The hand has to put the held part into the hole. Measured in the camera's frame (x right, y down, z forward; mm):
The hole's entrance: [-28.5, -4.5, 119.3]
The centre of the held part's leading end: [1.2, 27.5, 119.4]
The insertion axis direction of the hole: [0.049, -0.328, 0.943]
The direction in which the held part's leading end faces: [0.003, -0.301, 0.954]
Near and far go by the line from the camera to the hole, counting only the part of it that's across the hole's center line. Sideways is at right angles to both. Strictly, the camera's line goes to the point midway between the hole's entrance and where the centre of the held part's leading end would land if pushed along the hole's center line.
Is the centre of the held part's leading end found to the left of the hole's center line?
No
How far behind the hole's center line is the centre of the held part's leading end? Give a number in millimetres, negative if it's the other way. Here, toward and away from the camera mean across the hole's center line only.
18
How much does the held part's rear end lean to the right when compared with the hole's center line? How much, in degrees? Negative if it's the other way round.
2
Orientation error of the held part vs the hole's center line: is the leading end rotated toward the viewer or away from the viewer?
Away
